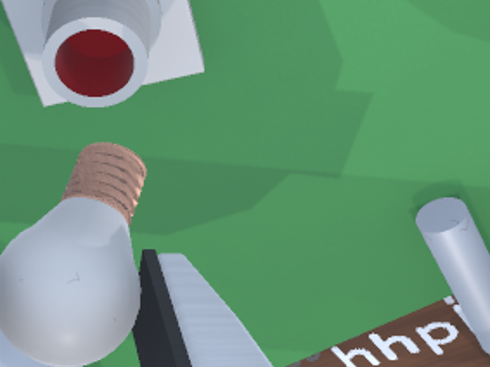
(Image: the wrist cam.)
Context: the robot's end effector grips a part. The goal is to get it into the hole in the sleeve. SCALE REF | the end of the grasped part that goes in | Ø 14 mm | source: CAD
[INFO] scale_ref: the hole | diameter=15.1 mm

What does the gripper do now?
Tilt the part's back end 11 deg to the right and 13 deg nearer to the camera, pivoting on its leading end. Shift the part 5.9 mm to the left and 16.1 mm nearer to the camera. Then push it straight in.
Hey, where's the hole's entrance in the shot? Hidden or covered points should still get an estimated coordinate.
(94, 64)
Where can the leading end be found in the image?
(113, 164)
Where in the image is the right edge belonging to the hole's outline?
(134, 67)
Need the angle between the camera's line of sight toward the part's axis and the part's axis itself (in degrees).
53
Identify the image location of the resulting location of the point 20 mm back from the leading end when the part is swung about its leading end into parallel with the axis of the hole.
(105, 235)
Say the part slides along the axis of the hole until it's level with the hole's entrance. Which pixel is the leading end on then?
(116, 134)
